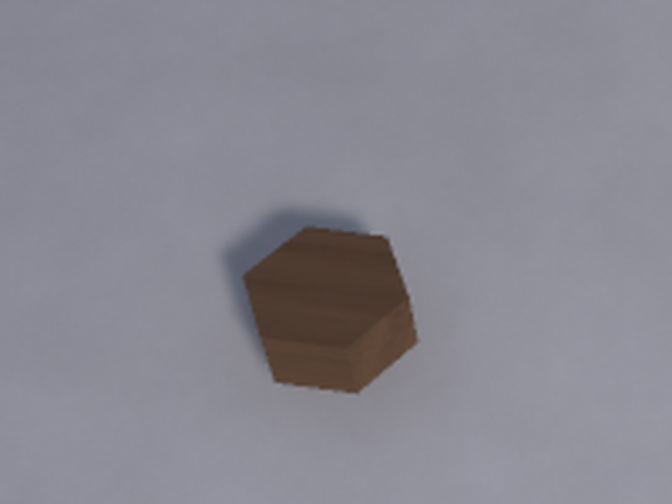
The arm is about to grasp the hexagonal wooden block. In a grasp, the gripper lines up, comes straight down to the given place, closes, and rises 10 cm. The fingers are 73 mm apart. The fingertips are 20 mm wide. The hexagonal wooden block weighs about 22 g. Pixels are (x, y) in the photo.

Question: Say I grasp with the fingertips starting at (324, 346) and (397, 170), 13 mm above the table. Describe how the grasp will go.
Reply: A finger hits the hexagonal wooden block on the way in.
